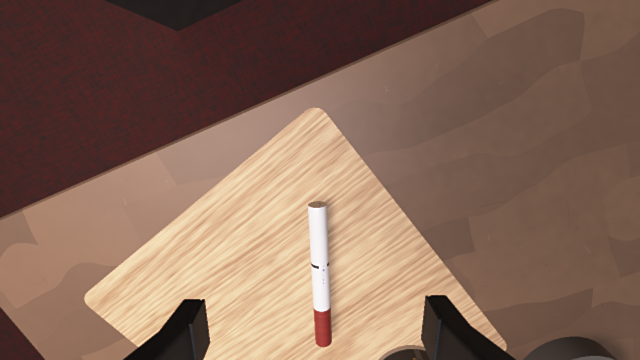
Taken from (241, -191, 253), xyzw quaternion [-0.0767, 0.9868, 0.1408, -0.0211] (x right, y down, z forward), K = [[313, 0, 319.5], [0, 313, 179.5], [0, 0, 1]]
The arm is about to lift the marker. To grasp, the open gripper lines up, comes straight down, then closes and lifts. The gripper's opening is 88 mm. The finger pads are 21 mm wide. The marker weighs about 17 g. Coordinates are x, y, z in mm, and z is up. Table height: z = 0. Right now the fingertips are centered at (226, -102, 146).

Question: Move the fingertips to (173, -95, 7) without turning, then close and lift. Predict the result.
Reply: A finger hits the marker on the way in.

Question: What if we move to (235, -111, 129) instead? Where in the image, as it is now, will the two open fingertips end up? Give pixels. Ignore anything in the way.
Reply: (202, 273) and (397, 270)

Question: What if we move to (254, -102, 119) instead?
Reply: (168, 274) and (349, 271)

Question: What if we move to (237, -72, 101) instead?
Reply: (211, 305) and (365, 302)
